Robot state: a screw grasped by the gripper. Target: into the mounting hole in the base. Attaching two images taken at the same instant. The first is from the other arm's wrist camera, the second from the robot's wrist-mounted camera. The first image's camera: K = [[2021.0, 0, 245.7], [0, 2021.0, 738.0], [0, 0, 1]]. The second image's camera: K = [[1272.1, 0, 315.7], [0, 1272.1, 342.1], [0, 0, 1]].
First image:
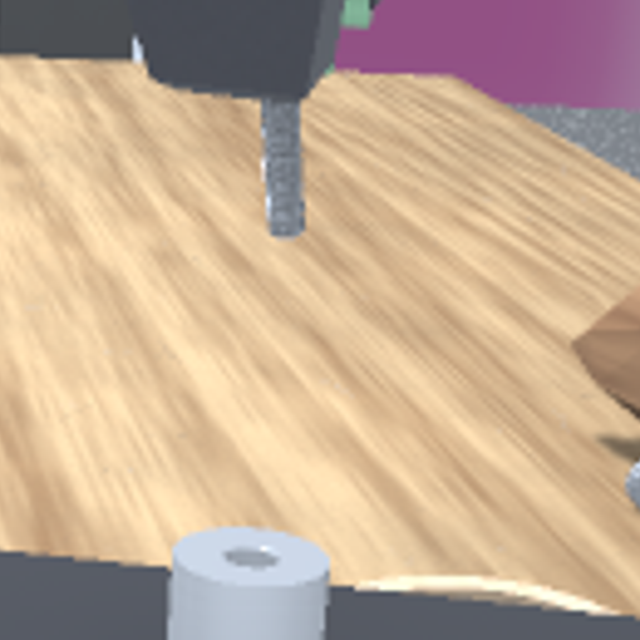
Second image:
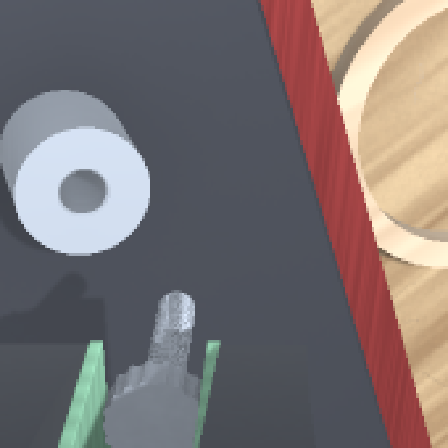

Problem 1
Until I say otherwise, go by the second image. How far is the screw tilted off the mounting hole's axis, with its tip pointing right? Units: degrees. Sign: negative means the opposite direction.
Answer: 17
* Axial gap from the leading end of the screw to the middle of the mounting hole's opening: 26.2 mm
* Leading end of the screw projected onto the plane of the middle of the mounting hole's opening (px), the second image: [112, 185]
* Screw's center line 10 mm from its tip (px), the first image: [280, 110]
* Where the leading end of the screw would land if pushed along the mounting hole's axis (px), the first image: [259, 544]
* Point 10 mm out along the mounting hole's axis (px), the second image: [103, 234]
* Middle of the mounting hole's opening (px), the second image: [83, 192]
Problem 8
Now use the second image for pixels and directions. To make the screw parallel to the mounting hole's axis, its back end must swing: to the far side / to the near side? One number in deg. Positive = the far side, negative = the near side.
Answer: 8
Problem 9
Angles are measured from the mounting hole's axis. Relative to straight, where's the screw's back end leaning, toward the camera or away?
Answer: It's leaning toward the camera.
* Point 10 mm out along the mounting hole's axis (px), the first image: [261, 440]
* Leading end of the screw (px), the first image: [286, 230]
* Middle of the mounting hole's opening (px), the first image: [251, 556]
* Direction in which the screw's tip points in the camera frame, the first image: [0.06, 0.72, 0.69]
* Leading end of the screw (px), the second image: [177, 307]
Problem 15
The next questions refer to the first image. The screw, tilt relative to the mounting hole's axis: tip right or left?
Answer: Right
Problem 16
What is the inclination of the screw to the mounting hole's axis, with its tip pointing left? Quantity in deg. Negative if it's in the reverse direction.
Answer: -7
